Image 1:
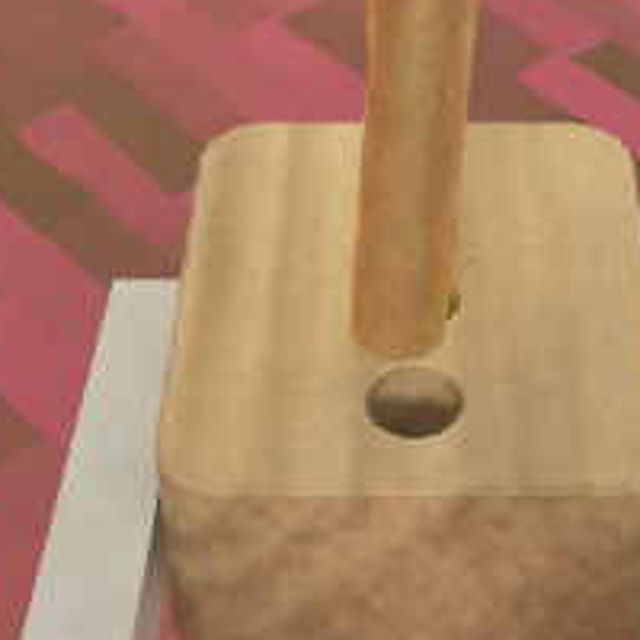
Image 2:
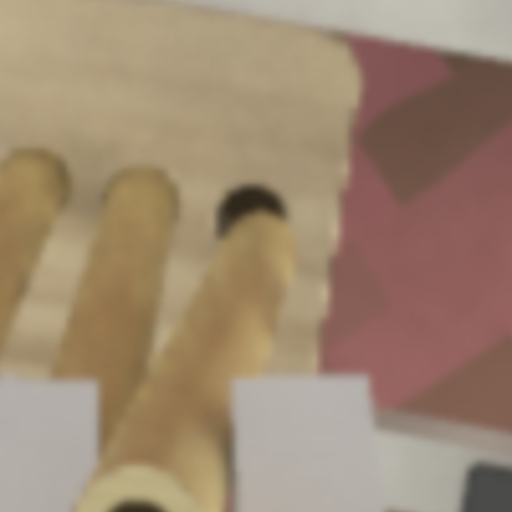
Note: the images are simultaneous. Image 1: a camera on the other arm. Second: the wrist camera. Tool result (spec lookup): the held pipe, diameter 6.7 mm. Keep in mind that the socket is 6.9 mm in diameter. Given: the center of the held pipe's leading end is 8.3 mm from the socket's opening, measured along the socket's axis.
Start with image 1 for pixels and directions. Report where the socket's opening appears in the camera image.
(414, 398)

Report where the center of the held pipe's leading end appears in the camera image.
(397, 327)

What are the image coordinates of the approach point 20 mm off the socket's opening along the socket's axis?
(414, 186)

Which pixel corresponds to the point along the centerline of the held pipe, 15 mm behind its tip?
(412, 151)

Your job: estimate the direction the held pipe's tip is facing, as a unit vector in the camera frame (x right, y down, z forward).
[-0.07, 0.89, 0.46]

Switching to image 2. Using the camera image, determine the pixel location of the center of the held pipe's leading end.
(261, 250)

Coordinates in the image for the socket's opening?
(251, 220)

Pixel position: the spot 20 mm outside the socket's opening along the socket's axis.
(251, 259)

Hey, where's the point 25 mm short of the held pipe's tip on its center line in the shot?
(248, 280)

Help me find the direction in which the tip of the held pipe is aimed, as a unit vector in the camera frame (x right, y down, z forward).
[0.08, 0.09, 0.99]

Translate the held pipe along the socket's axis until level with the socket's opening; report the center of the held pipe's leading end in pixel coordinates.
(261, 234)

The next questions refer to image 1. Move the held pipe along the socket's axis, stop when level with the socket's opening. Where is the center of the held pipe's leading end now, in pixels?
(398, 410)

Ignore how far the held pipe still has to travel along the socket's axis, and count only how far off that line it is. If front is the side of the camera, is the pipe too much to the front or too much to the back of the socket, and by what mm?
Too much to the front, 1 mm.

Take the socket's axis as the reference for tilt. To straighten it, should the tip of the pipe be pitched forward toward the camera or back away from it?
The tip should be pitched back away from the camera.

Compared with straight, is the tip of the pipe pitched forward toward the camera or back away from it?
The tip is pitched forward toward the camera.

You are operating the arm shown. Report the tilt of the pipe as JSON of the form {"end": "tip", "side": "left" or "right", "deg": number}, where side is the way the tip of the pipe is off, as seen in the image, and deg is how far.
{"end": "tip", "side": "left", "deg": 4}
